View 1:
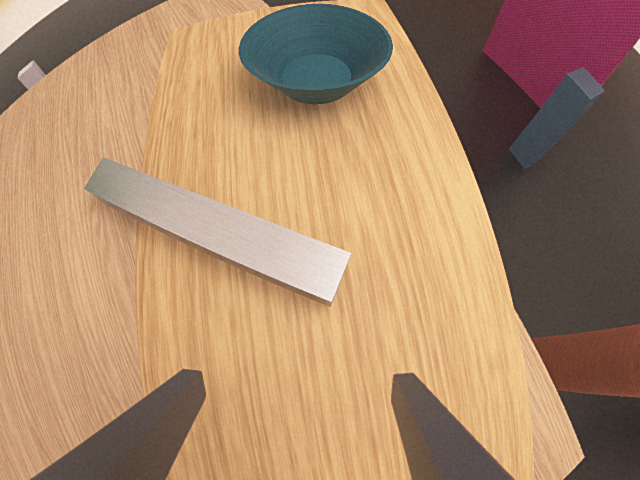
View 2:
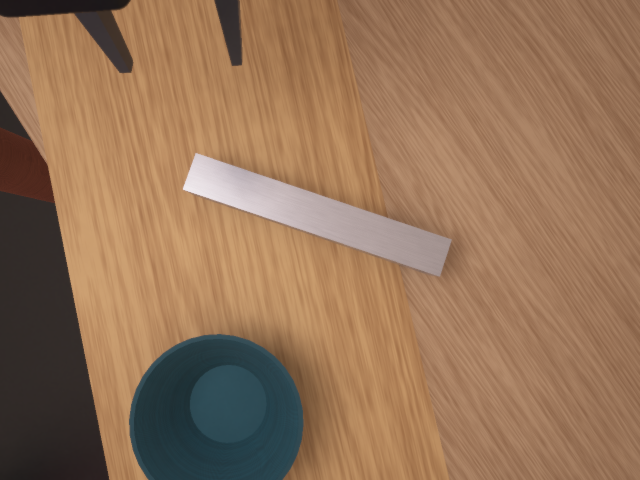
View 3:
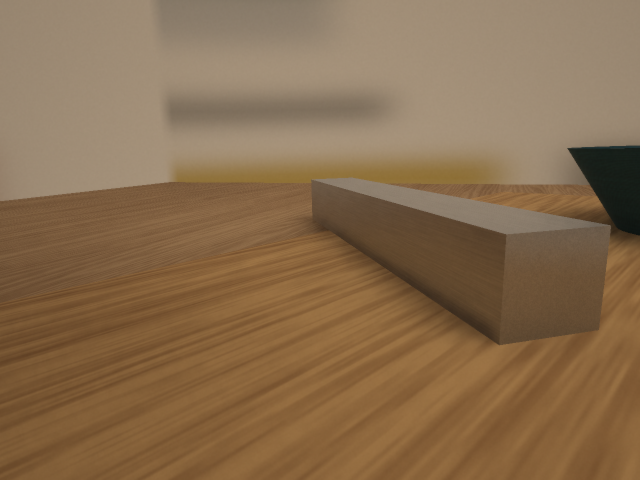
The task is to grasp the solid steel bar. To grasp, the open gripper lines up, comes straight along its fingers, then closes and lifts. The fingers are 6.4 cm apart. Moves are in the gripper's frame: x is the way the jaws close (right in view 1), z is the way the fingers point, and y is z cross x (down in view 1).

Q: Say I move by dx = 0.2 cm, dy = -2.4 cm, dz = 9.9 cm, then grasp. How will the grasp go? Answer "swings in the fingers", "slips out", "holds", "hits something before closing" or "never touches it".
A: hits something before closing

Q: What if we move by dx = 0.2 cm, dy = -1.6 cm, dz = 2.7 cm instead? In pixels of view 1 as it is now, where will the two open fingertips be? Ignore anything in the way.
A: [227, 314] and [387, 314]

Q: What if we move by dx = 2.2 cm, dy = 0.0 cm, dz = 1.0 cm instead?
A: [269, 373] and [442, 367]

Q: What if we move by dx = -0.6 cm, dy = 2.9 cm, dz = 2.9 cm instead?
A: [222, 401] and [361, 405]

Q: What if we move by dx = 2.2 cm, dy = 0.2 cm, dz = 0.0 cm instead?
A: [267, 393] and [452, 386]

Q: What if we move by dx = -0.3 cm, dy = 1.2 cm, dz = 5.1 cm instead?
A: [236, 349] and [364, 351]

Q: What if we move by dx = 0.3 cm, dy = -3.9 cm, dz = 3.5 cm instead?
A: [229, 256] and [385, 254]

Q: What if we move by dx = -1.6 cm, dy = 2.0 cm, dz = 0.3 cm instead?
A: [177, 415] and [341, 427]
